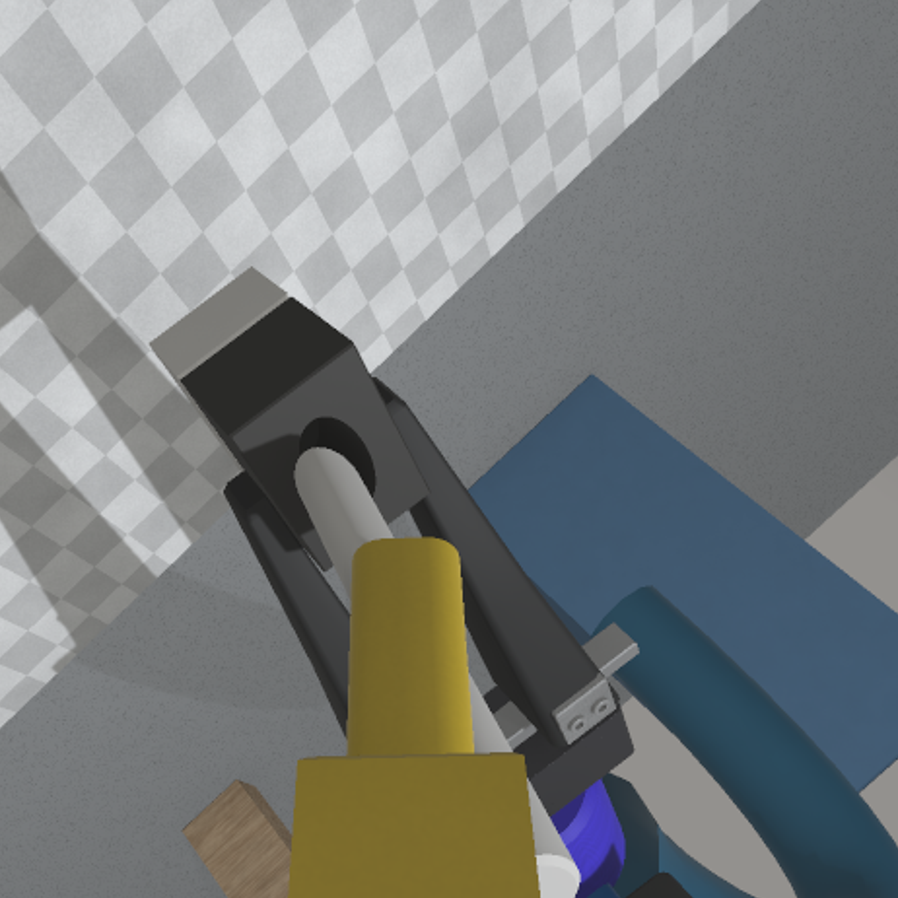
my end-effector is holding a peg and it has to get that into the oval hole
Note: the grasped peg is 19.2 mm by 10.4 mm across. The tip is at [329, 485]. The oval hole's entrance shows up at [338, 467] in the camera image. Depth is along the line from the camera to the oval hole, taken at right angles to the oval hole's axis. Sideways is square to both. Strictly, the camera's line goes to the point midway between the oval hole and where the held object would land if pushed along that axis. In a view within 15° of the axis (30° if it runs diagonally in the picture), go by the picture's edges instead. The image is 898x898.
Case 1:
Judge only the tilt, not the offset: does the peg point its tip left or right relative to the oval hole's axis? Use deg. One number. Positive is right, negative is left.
11.1
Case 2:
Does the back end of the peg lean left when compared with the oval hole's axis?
Yes
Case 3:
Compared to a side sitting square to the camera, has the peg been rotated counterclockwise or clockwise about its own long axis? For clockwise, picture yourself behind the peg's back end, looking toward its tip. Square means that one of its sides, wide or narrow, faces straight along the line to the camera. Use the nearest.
Counterclockwise
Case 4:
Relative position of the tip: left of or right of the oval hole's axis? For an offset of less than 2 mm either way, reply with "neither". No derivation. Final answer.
Left
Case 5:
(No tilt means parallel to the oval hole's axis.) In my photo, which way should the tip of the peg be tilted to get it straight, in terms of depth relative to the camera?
Away from the camera
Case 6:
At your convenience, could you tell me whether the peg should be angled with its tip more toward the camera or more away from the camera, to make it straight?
Away
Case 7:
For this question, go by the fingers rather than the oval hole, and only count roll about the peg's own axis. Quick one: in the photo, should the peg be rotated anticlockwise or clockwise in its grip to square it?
It should be rotated clockwise in its grip.
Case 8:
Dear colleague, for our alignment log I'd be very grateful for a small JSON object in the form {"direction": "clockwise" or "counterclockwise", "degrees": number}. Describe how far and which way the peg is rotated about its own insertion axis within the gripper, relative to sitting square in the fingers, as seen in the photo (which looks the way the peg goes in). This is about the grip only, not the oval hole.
{"direction": "counterclockwise", "degrees": 22.0}
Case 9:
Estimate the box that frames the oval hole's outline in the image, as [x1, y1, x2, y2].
[299, 416, 375, 513]
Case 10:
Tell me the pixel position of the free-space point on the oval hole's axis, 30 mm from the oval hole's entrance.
[421, 548]
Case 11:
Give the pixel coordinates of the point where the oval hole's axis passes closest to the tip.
[347, 475]
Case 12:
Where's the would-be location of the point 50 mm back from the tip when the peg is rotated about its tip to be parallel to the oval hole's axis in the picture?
[483, 645]
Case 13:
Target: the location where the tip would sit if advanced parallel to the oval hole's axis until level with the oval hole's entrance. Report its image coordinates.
[321, 477]
